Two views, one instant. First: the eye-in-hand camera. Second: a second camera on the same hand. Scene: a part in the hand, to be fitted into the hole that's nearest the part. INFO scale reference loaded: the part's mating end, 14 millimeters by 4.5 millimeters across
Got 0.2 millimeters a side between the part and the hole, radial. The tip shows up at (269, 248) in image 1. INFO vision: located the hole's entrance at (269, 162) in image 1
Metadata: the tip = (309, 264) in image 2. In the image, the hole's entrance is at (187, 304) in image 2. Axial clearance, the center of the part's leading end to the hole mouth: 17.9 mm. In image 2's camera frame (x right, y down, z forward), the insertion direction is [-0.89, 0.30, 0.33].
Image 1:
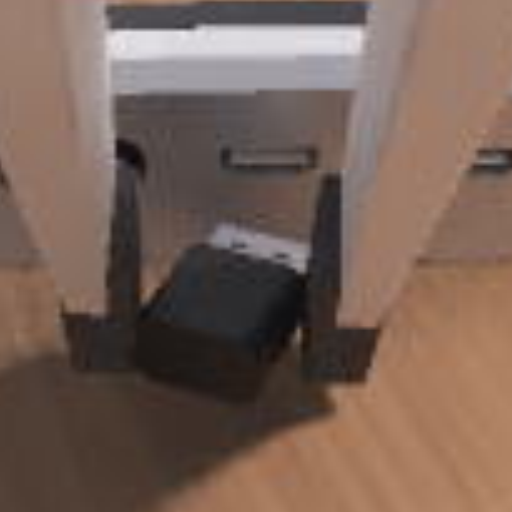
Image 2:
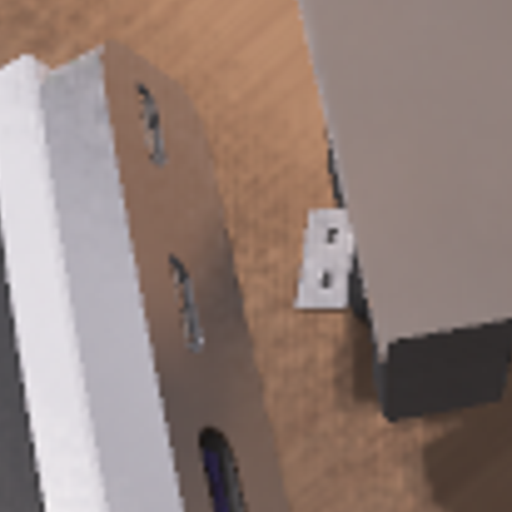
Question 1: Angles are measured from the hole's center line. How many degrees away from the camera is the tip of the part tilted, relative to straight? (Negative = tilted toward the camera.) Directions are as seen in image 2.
10.9°
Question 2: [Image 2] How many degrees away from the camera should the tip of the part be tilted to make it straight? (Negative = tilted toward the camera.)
-10.9°
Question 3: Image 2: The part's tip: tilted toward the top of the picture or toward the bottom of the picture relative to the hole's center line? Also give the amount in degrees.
17.0° up
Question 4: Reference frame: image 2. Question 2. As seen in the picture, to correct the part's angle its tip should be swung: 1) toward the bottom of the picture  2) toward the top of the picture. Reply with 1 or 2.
1
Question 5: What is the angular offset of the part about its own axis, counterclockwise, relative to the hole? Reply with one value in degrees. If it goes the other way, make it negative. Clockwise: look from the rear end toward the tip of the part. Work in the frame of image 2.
-4.2
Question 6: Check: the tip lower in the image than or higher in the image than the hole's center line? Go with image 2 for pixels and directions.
Lower
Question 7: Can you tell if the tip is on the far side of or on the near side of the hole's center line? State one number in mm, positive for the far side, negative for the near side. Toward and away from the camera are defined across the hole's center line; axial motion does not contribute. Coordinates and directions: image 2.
2.8
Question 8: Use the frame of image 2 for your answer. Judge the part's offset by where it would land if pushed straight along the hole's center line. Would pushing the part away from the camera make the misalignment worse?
Yes
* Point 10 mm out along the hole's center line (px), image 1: (269, 198)
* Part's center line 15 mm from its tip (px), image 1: (229, 307)
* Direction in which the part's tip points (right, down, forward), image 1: [0.37, -0.67, 0.65]
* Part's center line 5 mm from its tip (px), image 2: (341, 262)
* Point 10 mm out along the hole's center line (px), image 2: (248, 278)
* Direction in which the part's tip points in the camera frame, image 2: [-0.91, -0.03, 0.42]
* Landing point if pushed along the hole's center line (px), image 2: (199, 310)
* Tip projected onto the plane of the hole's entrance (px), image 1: (269, 180)
